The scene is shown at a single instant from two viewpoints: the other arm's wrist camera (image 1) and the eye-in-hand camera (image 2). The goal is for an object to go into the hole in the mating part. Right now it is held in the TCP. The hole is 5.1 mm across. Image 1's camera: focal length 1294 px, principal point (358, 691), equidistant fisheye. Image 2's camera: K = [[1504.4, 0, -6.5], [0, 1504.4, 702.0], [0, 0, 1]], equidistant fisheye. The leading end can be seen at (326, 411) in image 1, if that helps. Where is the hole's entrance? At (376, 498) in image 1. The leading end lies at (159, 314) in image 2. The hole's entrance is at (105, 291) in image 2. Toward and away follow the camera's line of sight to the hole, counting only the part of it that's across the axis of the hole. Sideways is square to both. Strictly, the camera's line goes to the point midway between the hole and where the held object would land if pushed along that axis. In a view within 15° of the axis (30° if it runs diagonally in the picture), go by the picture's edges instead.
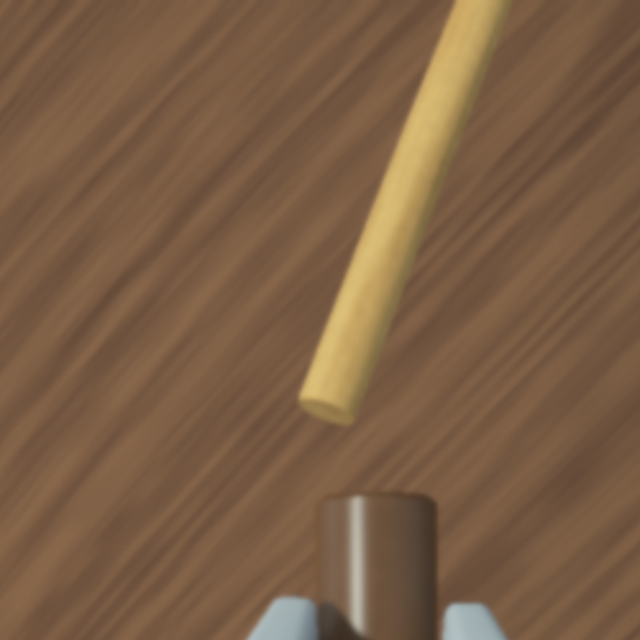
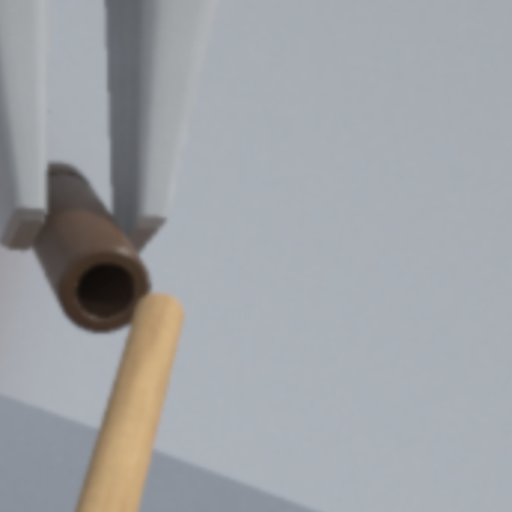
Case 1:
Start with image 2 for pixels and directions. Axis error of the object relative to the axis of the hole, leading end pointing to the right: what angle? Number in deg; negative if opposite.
+20
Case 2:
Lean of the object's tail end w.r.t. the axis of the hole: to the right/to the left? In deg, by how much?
left, 20°
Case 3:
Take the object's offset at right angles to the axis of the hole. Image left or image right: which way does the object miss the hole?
Image right
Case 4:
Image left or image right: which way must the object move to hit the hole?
Image left
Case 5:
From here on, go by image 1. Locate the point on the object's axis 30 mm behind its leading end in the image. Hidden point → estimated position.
(460, 61)
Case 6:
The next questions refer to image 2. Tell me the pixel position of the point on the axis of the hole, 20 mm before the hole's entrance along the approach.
(158, 385)
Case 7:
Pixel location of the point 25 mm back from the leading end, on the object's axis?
(115, 478)
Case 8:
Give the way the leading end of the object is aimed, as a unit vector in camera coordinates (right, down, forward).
[0.21, -0.66, 0.72]
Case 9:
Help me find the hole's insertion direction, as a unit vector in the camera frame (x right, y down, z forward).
[-0.13, -0.58, 0.80]
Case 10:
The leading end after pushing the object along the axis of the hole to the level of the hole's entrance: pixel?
(144, 289)
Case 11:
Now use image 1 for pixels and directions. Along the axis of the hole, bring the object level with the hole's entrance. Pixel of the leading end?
(326, 497)
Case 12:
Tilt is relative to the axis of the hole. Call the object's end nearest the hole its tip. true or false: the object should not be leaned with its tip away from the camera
false
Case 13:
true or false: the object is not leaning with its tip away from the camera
true
